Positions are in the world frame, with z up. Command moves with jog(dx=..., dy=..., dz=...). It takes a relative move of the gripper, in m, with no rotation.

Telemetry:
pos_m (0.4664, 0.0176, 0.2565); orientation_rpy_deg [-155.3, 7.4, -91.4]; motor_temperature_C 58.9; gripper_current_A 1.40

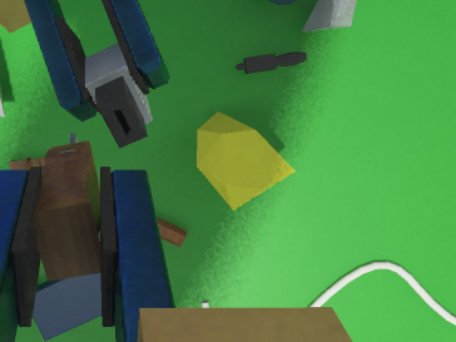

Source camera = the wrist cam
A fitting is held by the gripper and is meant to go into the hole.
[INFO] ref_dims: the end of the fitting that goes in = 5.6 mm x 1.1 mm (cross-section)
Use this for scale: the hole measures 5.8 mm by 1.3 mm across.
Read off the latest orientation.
[-155.3, 7.4, -91.4]
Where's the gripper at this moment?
(0.4664, 0.0176, 0.2565)
